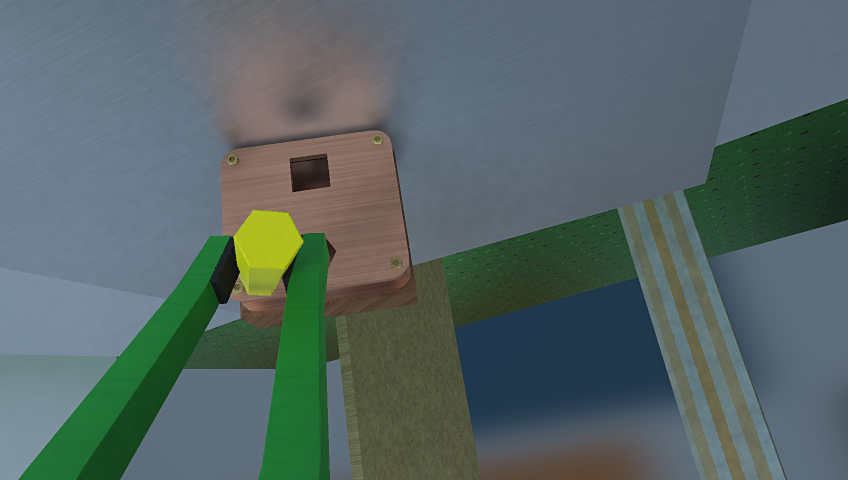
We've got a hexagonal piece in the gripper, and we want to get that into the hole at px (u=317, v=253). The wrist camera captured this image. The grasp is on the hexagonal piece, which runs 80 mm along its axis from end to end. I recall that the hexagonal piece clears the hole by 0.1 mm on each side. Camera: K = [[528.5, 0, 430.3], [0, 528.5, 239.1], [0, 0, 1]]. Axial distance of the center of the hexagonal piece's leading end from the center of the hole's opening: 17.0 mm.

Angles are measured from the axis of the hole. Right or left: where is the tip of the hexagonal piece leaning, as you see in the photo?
left
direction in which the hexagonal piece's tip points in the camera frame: [-0.32, 0.17, 0.93]
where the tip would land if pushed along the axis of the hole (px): [273, 289]
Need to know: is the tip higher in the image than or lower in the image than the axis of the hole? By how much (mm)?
lower, 14.6 mm
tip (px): [260, 277]
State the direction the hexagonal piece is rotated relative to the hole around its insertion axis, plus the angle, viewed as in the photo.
clockwise, 8°
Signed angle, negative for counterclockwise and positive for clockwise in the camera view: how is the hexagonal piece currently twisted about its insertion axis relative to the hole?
8°
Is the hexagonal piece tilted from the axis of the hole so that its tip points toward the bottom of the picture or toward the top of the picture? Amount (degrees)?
up, 9°
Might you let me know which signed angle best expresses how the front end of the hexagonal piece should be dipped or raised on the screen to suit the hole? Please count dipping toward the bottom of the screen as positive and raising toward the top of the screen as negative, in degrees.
+9°
